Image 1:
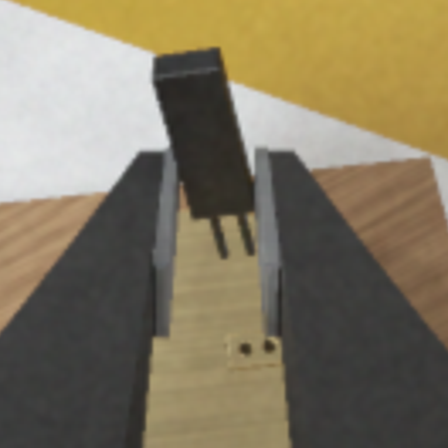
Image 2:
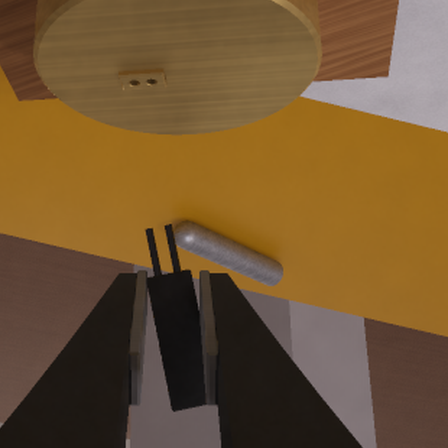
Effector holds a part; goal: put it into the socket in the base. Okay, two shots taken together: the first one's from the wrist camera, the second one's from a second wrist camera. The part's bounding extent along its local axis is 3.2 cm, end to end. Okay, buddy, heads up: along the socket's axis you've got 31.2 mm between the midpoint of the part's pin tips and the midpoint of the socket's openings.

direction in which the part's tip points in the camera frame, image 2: [-0.20, -0.96, 0.19]
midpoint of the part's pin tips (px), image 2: (158, 226)
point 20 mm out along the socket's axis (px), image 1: (261, 285)

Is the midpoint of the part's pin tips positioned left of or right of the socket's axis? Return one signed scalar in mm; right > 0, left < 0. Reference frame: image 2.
3

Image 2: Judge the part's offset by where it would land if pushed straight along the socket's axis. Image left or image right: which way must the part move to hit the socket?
Image left
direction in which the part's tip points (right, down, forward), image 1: [0.20, 0.82, 0.53]

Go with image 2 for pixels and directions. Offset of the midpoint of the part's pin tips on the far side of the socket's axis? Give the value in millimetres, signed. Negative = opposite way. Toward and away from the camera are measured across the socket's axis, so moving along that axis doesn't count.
-1

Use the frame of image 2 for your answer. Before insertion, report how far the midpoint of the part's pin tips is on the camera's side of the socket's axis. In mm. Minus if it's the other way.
1
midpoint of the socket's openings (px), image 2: (142, 83)
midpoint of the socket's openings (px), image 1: (257, 346)

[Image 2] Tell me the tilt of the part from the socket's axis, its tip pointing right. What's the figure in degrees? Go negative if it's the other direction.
-12

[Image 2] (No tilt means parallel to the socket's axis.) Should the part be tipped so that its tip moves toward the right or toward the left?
Its tip should move toward the right.

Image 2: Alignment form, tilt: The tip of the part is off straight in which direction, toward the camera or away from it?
The tip is off straight by 17° toward the camera.

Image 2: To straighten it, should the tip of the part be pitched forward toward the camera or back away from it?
The tip should be pitched back away from the camera.
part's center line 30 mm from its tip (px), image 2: (192, 395)
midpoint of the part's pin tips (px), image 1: (237, 253)
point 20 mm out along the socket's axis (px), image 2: (141, 173)
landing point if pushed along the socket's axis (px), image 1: (235, 354)
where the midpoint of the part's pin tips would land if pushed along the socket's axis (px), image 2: (159, 79)
